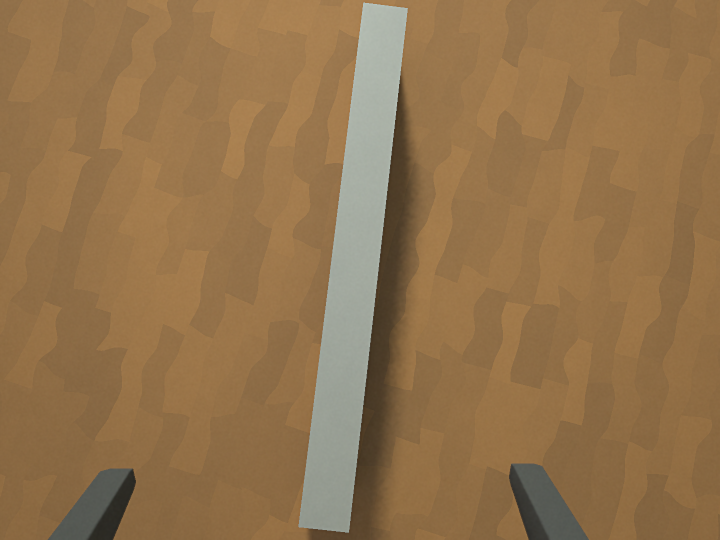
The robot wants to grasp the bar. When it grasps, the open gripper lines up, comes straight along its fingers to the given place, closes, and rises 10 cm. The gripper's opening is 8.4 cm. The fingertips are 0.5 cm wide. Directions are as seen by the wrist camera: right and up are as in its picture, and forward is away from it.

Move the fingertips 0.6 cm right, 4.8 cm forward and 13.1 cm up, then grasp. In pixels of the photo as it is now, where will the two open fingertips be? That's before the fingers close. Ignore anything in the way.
[221, 2] and [482, 6]

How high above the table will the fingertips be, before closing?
6.5 cm

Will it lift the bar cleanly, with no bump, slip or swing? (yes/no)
no
